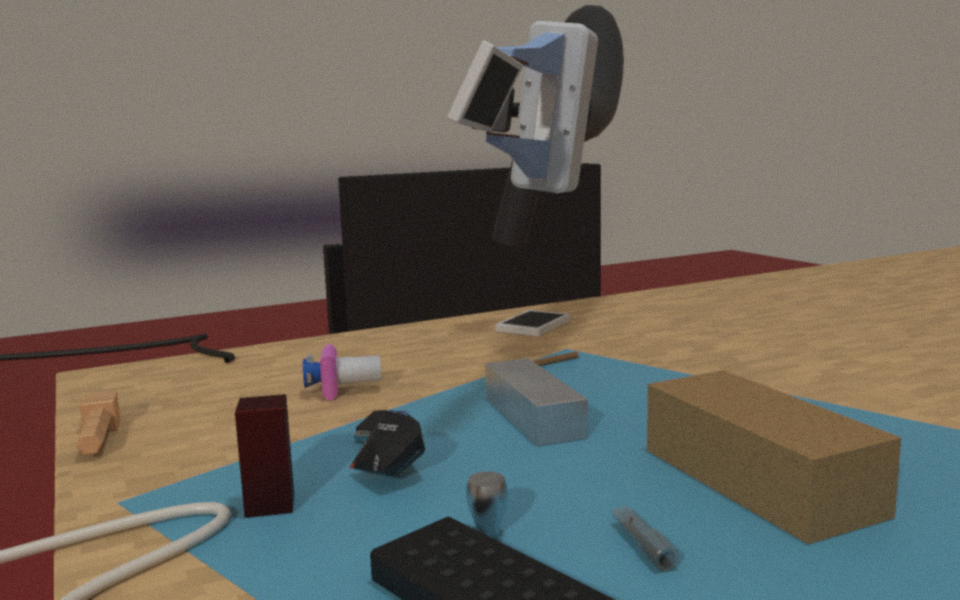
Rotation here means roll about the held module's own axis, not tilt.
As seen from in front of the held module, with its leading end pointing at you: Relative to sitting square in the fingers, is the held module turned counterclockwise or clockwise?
clockwise
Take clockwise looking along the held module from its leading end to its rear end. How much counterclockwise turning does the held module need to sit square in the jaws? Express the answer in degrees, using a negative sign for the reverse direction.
+19
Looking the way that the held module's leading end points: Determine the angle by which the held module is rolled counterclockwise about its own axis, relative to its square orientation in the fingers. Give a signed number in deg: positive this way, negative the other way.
+19
